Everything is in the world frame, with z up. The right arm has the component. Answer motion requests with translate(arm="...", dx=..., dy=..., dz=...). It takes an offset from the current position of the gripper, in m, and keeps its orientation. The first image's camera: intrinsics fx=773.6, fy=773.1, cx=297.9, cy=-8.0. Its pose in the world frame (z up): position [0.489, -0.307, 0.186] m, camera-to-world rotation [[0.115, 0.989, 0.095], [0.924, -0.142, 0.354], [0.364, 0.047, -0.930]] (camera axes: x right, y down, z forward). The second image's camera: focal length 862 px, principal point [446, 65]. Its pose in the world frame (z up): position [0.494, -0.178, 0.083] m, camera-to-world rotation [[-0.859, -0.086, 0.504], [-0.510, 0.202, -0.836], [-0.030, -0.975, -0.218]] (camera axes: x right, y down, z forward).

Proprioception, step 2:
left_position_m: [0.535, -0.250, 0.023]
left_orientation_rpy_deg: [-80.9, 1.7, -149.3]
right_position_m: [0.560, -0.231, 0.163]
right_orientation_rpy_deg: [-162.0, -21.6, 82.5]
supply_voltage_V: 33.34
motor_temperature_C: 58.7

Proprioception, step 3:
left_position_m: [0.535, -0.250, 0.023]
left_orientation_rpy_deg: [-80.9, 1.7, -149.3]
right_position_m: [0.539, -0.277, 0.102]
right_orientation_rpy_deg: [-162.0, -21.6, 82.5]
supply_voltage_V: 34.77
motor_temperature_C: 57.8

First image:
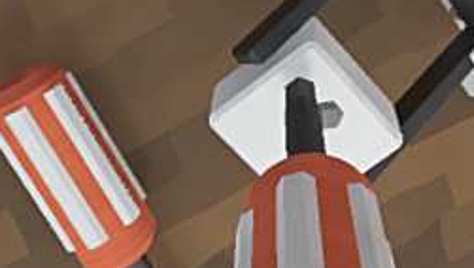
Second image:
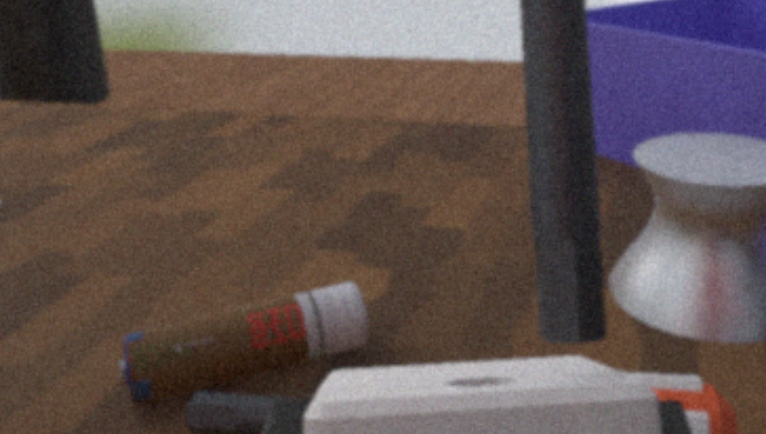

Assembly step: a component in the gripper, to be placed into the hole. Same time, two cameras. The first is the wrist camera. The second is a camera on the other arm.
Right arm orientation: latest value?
[-162.0, -21.6, 82.5]

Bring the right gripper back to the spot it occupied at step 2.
translate(arm="right", dx=0.021, dy=0.046, dz=0.061)

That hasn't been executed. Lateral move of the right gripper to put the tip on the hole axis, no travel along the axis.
translate(arm="right", dx=0.008, dy=0.005, dz=0.000)

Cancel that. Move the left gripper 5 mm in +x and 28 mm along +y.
translate(arm="left", dx=0.005, dy=0.028, dz=0.000)
